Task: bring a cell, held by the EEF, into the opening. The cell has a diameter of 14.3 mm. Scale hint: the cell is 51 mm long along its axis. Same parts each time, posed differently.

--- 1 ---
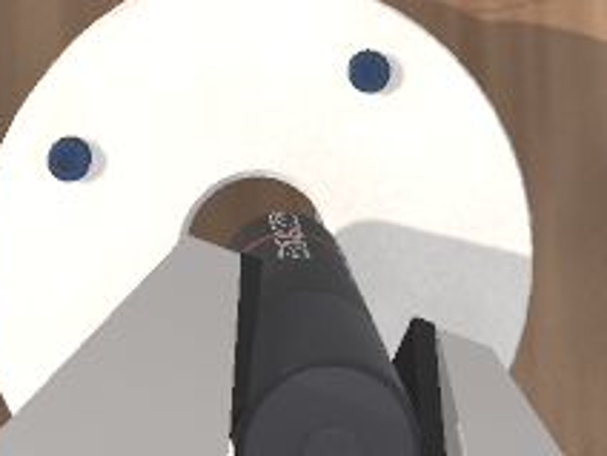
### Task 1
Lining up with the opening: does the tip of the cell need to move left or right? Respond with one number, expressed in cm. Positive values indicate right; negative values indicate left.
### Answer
-0.24
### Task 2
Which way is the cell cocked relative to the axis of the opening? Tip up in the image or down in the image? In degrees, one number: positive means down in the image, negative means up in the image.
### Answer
0
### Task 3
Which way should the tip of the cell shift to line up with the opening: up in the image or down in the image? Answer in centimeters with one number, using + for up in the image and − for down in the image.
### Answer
0.10
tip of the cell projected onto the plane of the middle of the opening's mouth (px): x=277, y=260

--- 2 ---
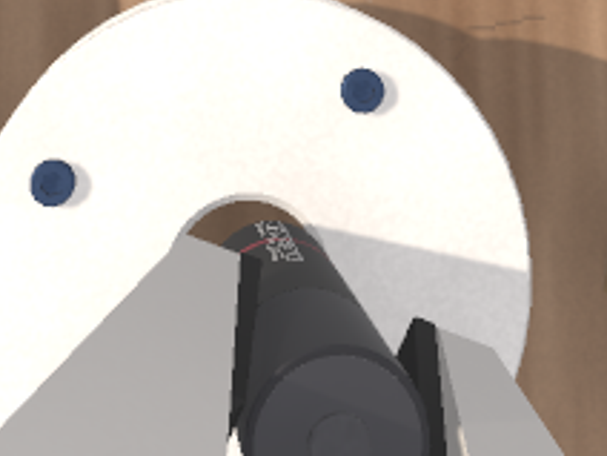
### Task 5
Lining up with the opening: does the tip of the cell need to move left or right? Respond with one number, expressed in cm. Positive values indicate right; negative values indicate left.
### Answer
-0.23
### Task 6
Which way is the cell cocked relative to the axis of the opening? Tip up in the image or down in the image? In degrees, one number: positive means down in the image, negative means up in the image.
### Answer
1
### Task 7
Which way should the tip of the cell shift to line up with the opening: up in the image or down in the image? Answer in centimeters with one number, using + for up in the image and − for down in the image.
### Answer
0.04
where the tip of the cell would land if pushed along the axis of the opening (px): x=267, y=282

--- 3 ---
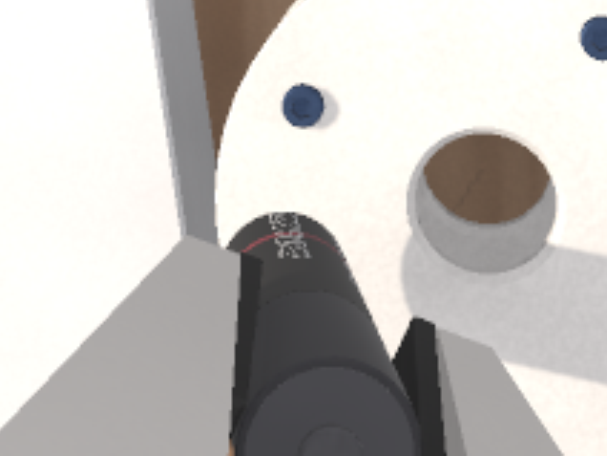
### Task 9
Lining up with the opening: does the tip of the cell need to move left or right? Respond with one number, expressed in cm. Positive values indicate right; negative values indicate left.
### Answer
2.08
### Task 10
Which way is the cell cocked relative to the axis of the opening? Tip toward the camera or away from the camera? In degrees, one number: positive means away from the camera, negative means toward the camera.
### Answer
9
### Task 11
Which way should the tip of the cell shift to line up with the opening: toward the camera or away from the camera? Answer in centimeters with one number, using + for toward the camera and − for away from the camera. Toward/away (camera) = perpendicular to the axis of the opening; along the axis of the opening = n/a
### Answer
0.90
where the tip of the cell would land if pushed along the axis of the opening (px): x=297, y=237

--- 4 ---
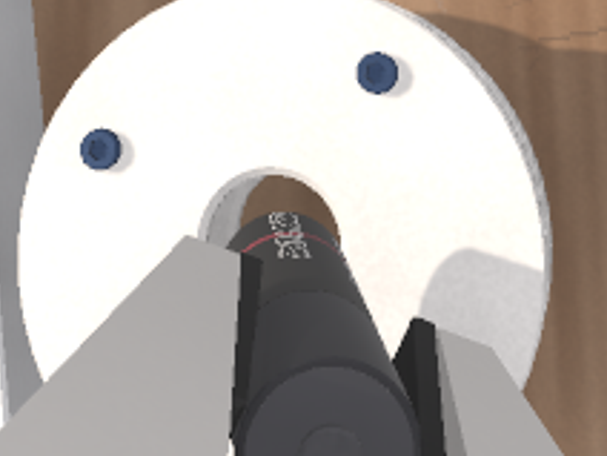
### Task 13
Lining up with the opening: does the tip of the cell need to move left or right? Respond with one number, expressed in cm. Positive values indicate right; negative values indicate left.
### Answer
-0.40
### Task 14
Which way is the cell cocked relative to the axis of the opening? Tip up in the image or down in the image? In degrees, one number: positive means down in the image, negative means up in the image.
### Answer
-7
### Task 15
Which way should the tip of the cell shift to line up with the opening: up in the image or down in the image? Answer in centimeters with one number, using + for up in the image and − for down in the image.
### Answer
0.16
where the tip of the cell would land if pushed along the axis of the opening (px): x=304, y=262

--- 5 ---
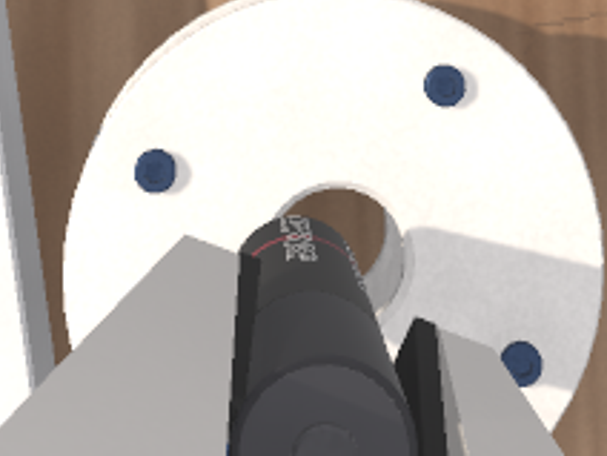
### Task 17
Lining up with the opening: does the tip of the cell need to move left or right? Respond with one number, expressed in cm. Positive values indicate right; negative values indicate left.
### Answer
0.60
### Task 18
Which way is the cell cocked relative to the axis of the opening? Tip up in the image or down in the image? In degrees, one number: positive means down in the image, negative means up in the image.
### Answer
1
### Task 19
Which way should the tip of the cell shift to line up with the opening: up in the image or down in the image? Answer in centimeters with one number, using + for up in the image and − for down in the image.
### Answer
-0.08
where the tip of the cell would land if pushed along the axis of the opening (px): x=287, y=255

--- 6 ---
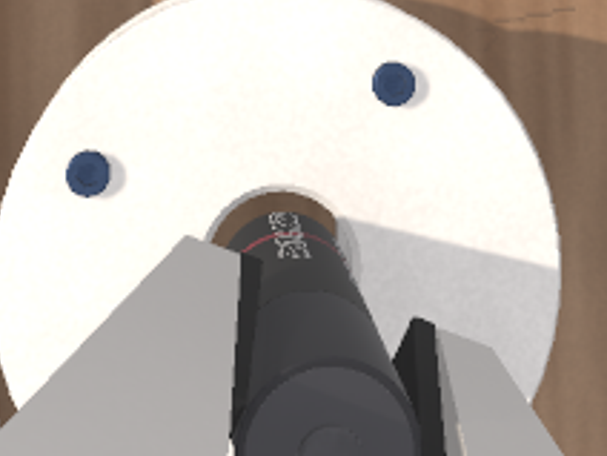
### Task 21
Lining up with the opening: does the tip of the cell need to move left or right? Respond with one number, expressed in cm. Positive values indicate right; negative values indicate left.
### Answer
0.00
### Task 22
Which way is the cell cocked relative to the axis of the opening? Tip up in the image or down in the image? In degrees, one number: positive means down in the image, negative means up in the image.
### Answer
0
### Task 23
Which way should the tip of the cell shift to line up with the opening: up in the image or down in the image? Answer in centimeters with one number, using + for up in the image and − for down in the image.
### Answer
0.00
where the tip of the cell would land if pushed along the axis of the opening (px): x=280, y=268

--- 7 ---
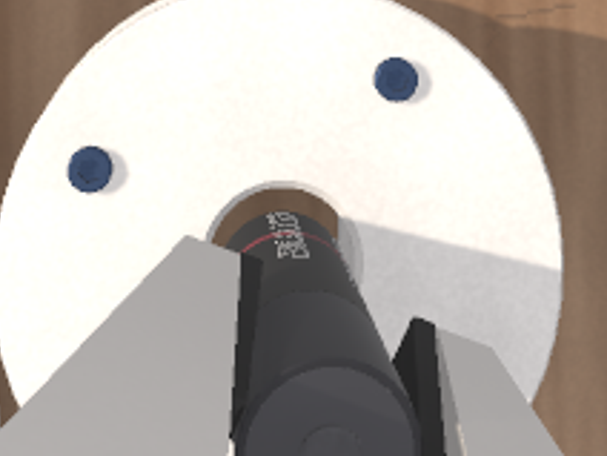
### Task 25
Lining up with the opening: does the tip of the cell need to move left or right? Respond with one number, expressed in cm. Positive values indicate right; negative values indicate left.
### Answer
0.03
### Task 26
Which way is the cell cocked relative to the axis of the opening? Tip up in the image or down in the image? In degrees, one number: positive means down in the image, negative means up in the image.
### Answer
0
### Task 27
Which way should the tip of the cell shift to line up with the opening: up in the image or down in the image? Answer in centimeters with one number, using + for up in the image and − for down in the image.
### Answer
0.05
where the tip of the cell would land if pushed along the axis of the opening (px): x=279, y=268

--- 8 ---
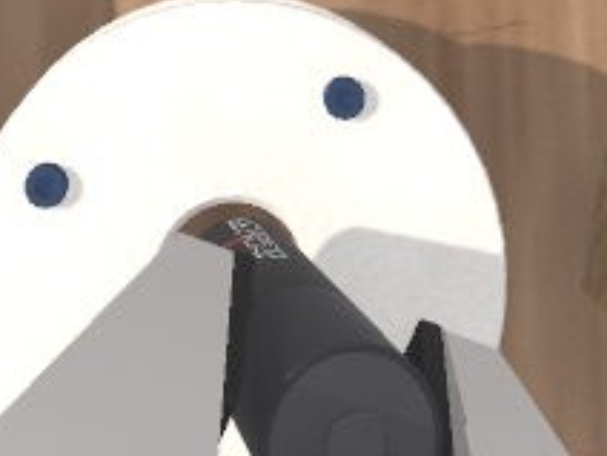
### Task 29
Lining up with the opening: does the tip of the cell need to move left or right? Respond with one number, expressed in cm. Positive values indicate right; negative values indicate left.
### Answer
-0.04
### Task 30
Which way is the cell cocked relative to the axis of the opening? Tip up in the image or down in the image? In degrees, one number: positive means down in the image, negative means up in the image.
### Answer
2
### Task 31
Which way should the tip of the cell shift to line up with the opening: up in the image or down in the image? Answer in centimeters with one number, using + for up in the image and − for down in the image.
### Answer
-0.18
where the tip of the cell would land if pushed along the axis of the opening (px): x=236, y=261
